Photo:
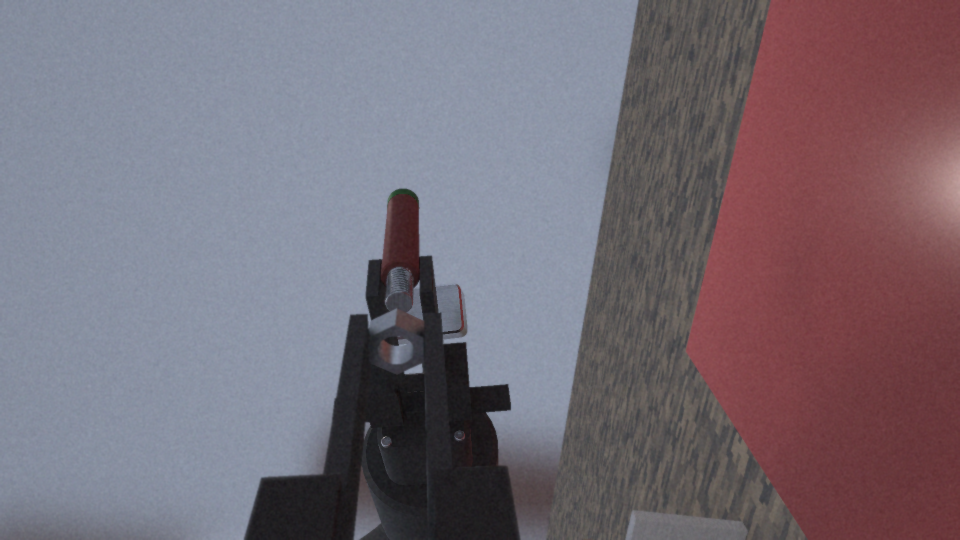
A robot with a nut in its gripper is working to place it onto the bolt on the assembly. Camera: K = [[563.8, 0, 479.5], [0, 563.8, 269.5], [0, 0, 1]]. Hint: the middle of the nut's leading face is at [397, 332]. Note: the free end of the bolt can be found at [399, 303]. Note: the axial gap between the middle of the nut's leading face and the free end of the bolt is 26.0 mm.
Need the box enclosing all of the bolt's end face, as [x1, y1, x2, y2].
[385, 291, 412, 314]
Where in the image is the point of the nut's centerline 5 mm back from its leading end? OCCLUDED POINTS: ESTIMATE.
[396, 343]
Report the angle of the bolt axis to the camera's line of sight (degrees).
34°
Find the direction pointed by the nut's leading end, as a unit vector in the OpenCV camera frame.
[-0.06, -0.51, 0.86]
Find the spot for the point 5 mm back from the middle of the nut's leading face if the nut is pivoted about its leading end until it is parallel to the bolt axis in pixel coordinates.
[397, 342]
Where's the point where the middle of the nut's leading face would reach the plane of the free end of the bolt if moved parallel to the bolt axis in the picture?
[399, 287]
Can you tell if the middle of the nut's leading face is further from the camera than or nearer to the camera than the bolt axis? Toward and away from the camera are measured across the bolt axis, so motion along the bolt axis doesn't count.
nearer
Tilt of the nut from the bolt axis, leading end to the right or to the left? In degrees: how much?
right, 2°
